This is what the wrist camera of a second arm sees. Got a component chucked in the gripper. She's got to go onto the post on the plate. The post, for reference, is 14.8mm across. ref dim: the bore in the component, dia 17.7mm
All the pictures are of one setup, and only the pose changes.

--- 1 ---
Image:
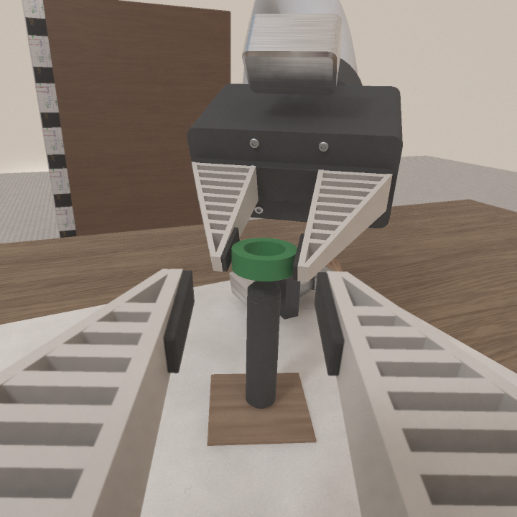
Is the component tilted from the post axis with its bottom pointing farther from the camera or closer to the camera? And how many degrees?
0°
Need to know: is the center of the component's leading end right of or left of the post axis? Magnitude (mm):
0.4 mm left
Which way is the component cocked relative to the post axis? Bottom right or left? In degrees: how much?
0°
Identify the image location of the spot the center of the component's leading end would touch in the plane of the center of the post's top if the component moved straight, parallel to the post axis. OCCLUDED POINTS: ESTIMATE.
(263, 286)
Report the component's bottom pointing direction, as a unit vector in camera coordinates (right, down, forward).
[-0.02, 0.93, 0.37]

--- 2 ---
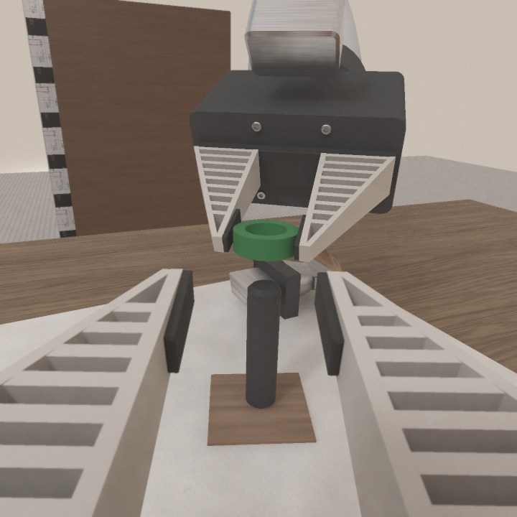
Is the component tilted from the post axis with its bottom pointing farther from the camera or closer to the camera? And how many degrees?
0°
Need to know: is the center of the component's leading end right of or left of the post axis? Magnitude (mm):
0.0 mm
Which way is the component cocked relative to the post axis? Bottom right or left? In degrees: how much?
0°
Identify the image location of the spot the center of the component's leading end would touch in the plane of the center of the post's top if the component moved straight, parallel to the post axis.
(264, 284)
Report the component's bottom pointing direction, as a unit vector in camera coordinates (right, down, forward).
[-0.02, 0.93, 0.37]

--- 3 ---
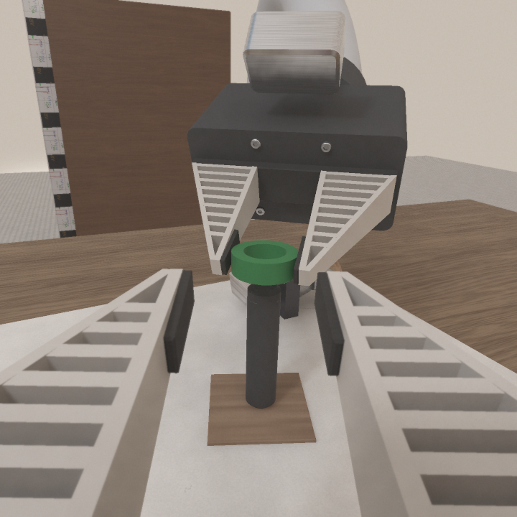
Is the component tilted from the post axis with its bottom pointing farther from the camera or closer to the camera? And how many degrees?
0°
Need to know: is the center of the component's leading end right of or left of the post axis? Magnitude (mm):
0.2 mm left
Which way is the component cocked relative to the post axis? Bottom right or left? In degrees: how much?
0°
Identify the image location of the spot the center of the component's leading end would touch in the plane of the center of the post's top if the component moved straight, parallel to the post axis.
(263, 291)
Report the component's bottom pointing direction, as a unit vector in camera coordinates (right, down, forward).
[-0.02, 0.93, 0.37]

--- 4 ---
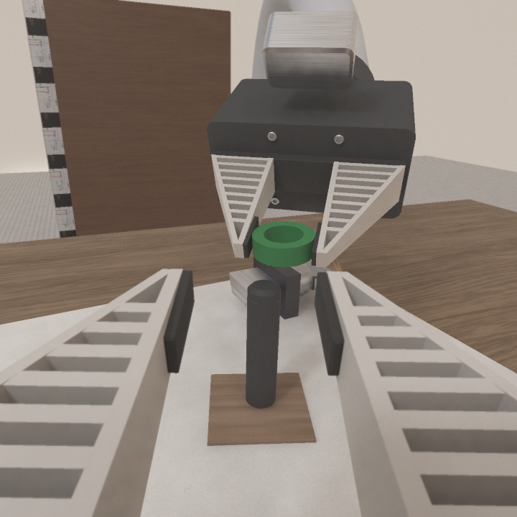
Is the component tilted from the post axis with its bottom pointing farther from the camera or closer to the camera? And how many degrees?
7° farther
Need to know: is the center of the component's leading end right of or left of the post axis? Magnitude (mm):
7.8 mm right
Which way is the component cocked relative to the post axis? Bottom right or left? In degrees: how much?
3° right
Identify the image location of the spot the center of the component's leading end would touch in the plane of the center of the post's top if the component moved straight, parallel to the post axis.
(282, 277)
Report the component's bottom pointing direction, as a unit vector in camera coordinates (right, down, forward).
[0.03, 0.87, 0.49]

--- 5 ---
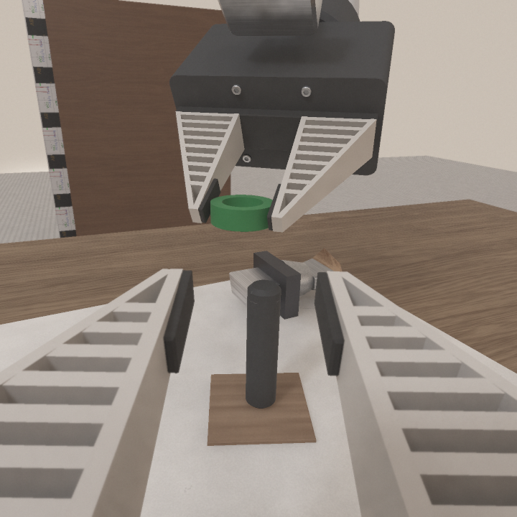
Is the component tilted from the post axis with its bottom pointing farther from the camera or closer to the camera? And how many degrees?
0°
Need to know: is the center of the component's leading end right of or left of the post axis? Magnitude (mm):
10.1 mm left
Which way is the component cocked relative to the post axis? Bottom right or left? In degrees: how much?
0°
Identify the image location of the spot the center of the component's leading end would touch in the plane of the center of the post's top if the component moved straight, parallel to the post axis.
(241, 276)
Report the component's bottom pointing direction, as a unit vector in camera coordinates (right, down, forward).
[-0.02, 0.93, 0.37]

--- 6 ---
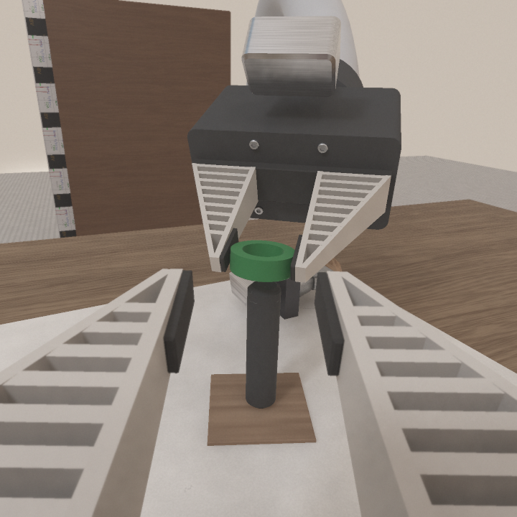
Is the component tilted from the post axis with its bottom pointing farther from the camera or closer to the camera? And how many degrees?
2° closer
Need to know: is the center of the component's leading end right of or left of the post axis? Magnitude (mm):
1.3 mm left
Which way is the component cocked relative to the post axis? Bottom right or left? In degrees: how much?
2° left
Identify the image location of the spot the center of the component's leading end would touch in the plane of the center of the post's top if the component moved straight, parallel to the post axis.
(261, 285)
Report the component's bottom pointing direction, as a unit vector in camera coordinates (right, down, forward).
[-0.06, 0.94, 0.34]

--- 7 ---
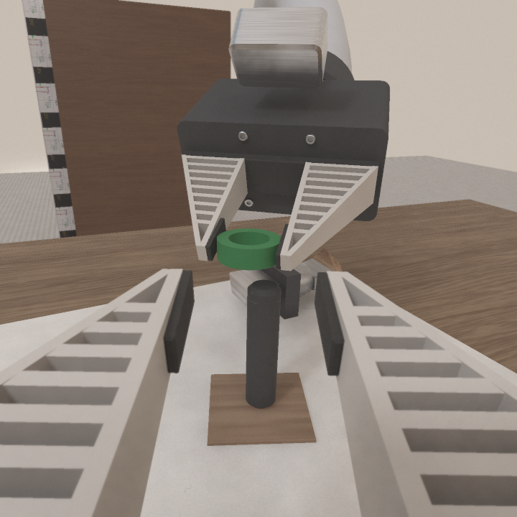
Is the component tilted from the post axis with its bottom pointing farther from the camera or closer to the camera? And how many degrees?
0°
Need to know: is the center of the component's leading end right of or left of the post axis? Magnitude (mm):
6.9 mm left
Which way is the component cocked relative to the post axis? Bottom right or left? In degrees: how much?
0°
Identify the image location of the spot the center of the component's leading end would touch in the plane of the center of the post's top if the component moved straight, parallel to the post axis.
(248, 282)
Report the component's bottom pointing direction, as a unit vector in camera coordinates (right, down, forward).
[-0.02, 0.93, 0.37]

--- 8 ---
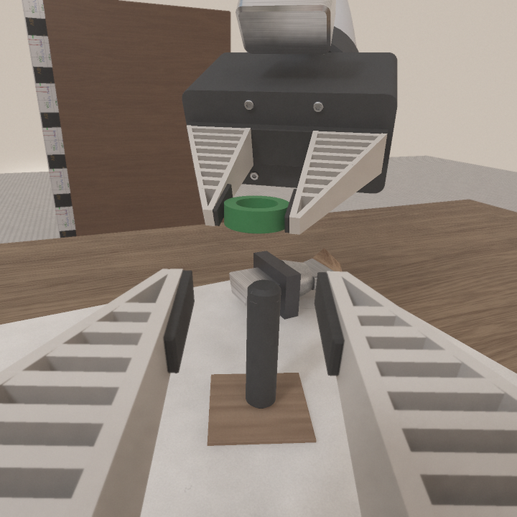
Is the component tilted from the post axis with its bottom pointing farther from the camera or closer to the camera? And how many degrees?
0°
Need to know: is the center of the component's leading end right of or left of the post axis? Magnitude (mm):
4.1 mm left
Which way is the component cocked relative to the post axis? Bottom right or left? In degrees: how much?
0°
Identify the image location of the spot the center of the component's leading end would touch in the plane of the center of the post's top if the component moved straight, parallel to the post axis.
(255, 280)
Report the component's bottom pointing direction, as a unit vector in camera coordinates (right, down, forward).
[-0.02, 0.93, 0.37]
